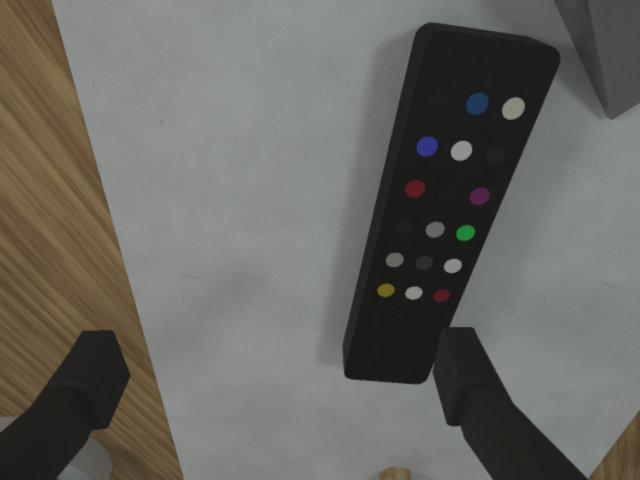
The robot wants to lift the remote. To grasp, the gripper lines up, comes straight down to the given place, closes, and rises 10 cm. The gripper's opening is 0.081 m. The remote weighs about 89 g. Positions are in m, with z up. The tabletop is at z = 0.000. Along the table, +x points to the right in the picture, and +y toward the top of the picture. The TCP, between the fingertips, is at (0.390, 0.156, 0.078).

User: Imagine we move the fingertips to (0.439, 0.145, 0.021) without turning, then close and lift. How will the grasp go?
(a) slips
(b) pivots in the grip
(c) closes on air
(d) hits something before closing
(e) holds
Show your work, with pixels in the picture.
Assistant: Open fingertips: (314, 256) and (524, 254)
Their height above the table: 0.021 m
Way in: clear.
Between the pads: nothing. They close 0.004 m short of it.
Answer: c

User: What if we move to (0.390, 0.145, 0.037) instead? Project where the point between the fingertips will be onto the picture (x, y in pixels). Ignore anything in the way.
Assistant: (289, 282)

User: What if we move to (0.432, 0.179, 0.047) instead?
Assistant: (430, 214)

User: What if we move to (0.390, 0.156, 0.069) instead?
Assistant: (282, 327)

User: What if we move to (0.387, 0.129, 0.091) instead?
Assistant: (274, 455)

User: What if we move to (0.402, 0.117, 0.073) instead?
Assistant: (326, 422)

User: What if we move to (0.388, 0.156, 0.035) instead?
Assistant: (285, 254)
